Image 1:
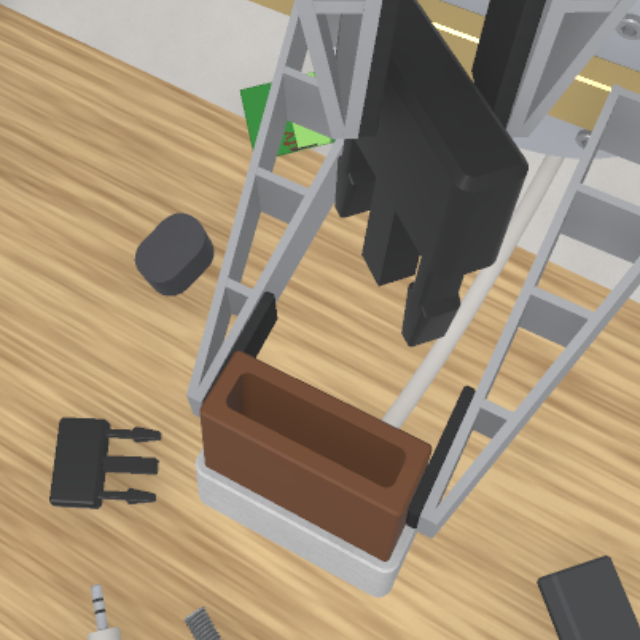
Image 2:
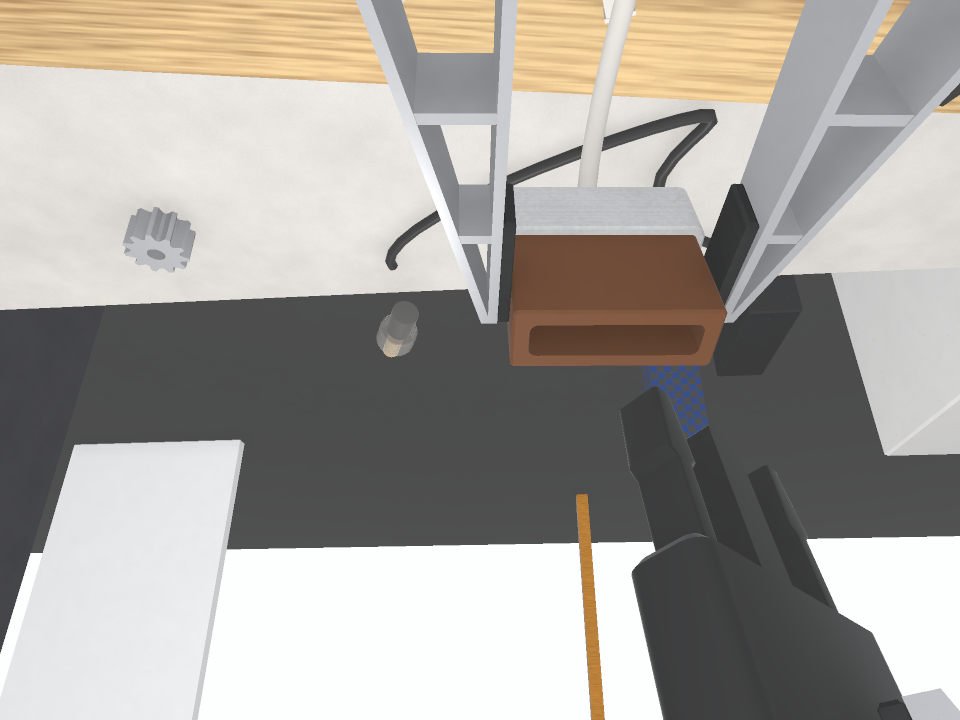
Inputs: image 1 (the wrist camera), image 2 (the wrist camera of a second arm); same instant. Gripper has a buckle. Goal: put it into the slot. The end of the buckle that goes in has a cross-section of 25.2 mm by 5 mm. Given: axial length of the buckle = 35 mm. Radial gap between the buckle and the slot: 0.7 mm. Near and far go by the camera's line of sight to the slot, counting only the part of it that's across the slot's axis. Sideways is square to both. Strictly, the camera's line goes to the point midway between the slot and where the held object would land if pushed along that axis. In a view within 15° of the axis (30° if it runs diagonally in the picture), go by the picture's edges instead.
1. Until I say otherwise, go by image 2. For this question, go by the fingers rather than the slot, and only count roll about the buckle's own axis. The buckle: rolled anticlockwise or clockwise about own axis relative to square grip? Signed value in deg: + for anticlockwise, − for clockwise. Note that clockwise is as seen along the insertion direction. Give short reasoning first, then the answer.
Across its leading end, its midline runs from [683, 455] to [720, 431]
Square in the fingers, that would run from [680, 451] to [723, 435]
So it's rolled about 19° anticlockwise
Final answer: 19
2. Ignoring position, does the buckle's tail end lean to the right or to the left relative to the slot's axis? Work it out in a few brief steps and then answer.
Leading end at [701, 443]
20 mm back along its center line: [762, 613]
If it were straight, that would be at [756, 617]
The difference has a component of 7.0 px to the right
At about 11.59 px/mm, that's 7.0 / 11.59 = 0.6 mm
Its tail end leans asin(0.6 / 20) = 2° that way, so its leading end points to the left
Final answer: right
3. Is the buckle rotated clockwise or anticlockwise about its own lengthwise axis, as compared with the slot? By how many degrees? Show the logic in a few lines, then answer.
Across its leading end, its midline runs from [683, 455] to [720, 431]
Matched to the slot, that would run from [696, 458] to [707, 428]
So it's rolled about 41° clockwise
Final answer: 41° clockwise
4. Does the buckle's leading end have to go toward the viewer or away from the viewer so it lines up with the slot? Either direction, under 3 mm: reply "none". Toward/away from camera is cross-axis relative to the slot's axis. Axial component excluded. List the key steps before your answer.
Image 2: leading end at [701, 443], slot at [615, 340]
Image 1: leading end at [387, 267], slot at [314, 428]
Let g be the gap along the axis, d the offset away from image 2's camera, and s the offset to the right in image 2
s ≈ 7.0 mm
In image 2 it looks 13.3 mm out along the axis: 0.7 g + 0.71 d - 0.03 s = 13.3
In image 1 it looks 20.6 mm out along the axis: 0.41 g - 0.91 d - 0.01 s = 20.6
Solving: g = 29.1 mm, d = -9.6 mm
Final answer: away
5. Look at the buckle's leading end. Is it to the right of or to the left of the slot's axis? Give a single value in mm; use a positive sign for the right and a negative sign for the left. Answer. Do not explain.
7.0
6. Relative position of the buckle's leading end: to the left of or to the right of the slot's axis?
right
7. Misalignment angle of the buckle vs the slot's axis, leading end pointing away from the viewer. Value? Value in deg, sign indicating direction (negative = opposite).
2
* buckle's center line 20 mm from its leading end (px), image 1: [409, 166]
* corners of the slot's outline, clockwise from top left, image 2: [530, 325], [707, 324], [697, 355], [527, 355]
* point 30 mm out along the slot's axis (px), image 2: [655, 508]
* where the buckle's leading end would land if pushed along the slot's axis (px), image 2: [650, 280]
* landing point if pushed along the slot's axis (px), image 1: [369, 372]
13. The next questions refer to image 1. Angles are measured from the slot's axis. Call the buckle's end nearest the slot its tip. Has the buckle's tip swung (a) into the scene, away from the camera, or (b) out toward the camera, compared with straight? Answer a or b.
b
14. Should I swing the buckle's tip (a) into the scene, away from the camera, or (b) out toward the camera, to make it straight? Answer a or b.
a
